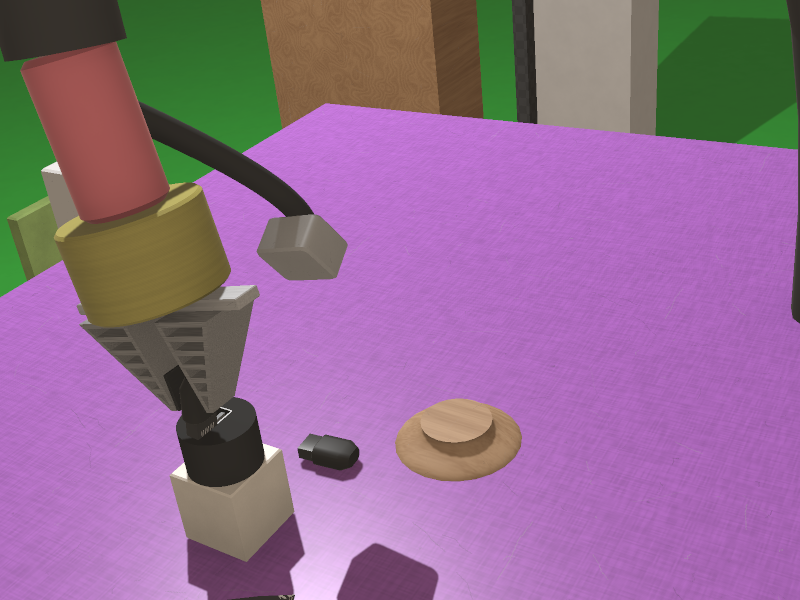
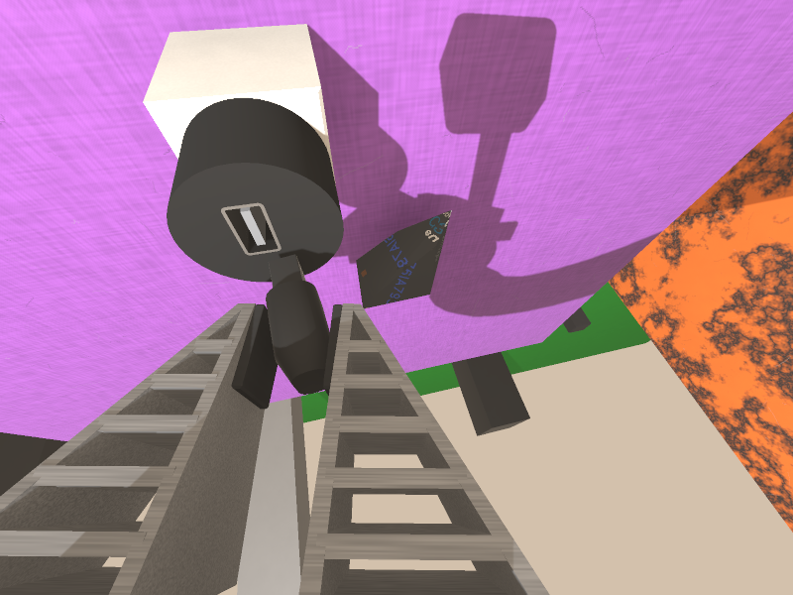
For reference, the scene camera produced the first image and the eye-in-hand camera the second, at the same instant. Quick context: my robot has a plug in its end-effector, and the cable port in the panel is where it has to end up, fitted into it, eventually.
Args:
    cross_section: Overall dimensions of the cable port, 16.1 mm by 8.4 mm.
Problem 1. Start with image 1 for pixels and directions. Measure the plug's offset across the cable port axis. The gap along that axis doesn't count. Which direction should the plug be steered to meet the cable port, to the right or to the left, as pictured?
It should be steered to the right.

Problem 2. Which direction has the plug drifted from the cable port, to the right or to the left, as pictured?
It has drifted to the left.

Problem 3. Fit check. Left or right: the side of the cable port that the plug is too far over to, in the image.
Left

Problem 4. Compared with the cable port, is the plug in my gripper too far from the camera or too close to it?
It's too close to the camera.

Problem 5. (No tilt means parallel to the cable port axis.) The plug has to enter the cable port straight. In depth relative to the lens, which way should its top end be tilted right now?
Away from the lens

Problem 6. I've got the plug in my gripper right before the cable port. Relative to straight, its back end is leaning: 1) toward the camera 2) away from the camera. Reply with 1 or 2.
1

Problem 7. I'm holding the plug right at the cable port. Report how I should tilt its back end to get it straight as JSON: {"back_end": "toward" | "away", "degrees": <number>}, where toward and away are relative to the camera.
{"back_end": "away", "degrees": 3.0}

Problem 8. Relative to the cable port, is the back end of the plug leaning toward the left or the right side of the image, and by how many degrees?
Toward the right side, 7.2 degrees
